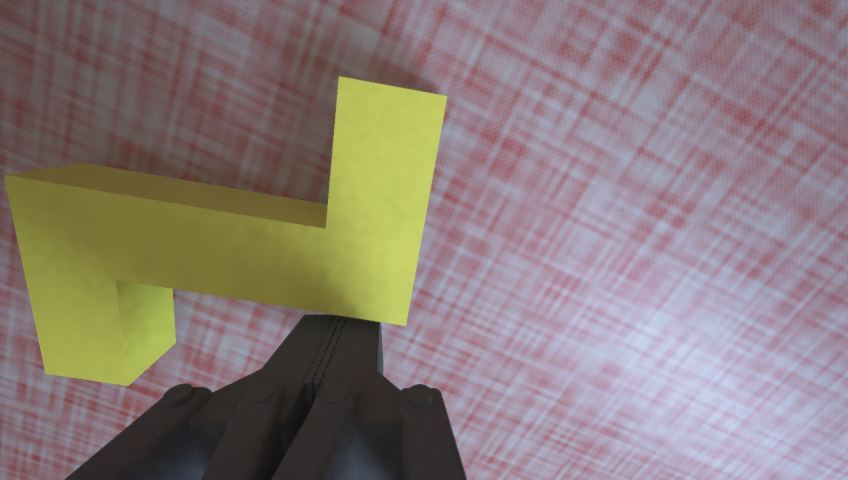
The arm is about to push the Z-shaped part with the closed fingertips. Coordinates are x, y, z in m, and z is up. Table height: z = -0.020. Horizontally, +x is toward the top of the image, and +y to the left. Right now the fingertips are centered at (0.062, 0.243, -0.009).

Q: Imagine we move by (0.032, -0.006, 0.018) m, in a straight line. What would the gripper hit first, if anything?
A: The Z-shaped part

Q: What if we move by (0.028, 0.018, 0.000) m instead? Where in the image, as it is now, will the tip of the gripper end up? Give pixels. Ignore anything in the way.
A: (262, 243)
